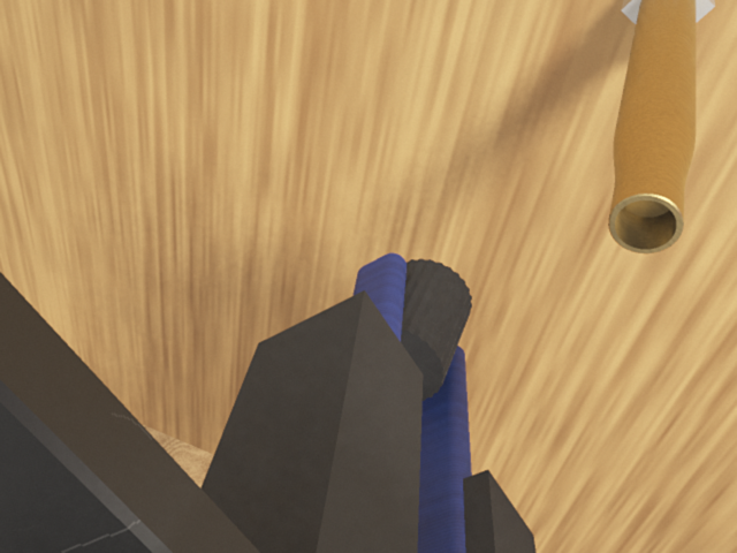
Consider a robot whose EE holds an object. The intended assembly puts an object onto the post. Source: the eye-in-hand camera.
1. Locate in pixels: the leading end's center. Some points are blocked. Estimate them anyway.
(428, 296)

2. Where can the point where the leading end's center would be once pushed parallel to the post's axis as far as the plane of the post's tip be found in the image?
(434, 282)

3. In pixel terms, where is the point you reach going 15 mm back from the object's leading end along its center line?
(405, 344)

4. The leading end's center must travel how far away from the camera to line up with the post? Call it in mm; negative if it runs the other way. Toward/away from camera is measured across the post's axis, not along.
-25.2

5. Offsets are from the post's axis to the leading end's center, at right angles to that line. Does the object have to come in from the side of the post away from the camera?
Yes

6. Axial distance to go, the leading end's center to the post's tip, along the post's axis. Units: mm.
4.4 mm

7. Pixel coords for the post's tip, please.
(645, 225)

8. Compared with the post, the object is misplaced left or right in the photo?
Left

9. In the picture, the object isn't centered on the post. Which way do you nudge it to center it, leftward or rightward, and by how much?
Rightward, 32.7 mm

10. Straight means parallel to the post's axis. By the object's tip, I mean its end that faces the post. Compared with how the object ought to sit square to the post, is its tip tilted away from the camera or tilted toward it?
Away from the camera

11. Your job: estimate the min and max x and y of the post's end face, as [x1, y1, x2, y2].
[608, 194, 683, 254]

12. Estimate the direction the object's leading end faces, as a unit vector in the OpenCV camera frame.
[0.34, -0.56, 0.76]
